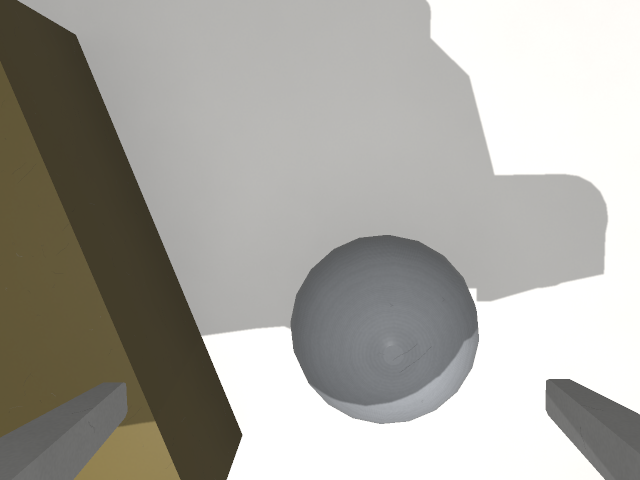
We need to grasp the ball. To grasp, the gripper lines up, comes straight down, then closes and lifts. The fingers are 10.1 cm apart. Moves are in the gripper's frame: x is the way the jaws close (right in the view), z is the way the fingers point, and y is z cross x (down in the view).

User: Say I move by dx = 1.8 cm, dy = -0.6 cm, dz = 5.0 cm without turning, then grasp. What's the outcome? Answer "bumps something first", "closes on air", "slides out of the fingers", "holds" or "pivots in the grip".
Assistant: holds

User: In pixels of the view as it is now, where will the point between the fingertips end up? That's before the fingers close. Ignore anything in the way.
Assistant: (387, 320)

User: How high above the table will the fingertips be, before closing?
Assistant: 3.3 cm
